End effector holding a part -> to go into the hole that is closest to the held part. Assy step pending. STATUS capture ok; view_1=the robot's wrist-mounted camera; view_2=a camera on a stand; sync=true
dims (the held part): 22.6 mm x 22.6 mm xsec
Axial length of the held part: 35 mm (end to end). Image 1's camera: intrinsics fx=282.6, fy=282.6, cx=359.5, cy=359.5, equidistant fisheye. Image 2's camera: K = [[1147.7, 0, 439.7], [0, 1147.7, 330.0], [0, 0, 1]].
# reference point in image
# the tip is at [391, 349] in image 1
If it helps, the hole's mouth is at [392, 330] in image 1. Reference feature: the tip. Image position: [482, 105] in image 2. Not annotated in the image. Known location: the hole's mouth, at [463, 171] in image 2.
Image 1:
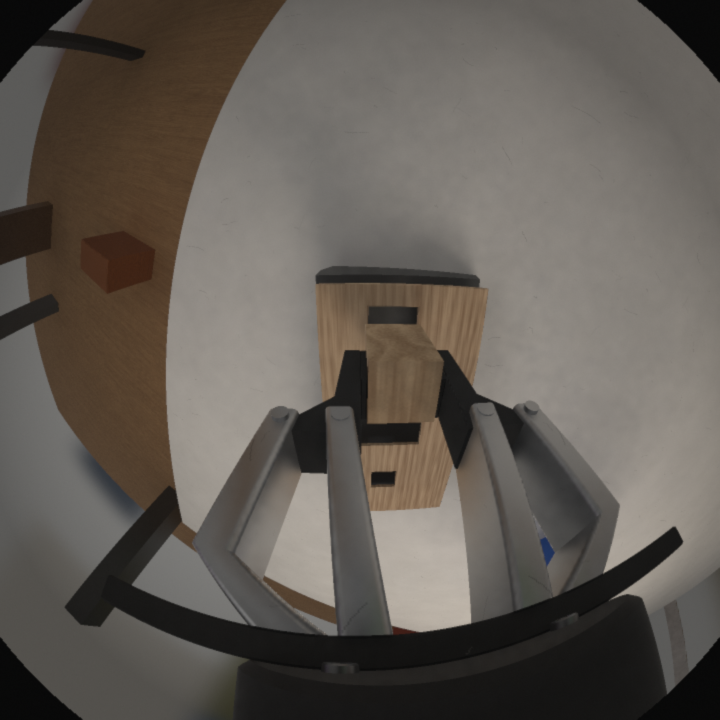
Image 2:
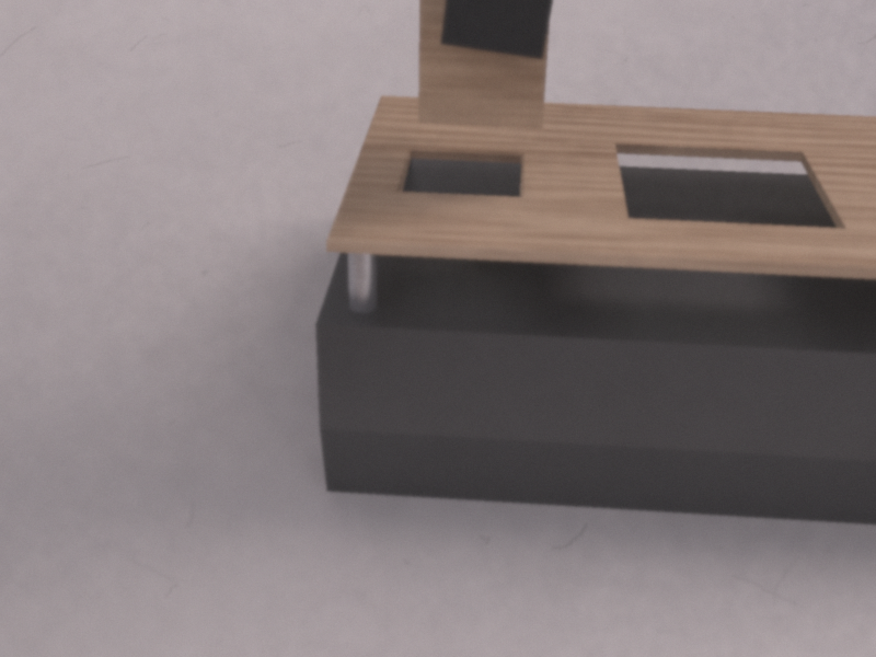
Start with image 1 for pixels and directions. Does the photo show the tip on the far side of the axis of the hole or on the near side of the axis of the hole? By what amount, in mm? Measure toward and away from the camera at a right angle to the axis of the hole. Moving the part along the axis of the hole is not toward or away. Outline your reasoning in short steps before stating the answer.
Image 1: tip at [391, 349], hole at [392, 330]
Image 2: tip at [482, 105], hole at [463, 171]
Let g be the gap along the axis, d the offset away from image 1's camera, and s the offset to the right in image 1
s ≈ -3.0 mm
In image 1 it looks 7.3 mm out along the axis: 0.35 g + 0.94 d + 0.03 s = 7.3
In image 2 it looks 12.4 mm out along the axis: 0.93 g + 0.1 d + 0.35 s = 12.4
Solving: g = 14.2 mm, d = 2.6 mm
Final answer: 2.6 mm to the far side

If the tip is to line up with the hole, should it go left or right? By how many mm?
3.0 mm right

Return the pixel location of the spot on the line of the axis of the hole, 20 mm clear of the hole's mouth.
[398, 347]

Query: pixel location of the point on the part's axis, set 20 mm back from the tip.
[398, 371]

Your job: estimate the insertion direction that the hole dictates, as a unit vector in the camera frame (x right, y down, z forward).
[-0.01, -0.43, 0.90]

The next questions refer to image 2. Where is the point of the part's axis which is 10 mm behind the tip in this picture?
[484, 53]

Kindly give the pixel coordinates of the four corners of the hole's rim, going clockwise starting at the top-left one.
[411, 148], [522, 153], [520, 196], [399, 190]

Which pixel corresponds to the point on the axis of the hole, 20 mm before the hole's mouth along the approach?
[466, 71]

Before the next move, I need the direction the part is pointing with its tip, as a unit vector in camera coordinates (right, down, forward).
[-0.02, 0.87, 0.49]

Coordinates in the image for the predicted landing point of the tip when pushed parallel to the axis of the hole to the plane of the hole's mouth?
[480, 175]

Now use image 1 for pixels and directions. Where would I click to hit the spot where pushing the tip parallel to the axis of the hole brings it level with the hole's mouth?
[388, 337]

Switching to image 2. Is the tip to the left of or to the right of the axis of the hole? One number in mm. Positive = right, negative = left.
3.3

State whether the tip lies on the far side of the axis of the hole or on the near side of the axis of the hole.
near side

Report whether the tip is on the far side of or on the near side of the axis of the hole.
near side
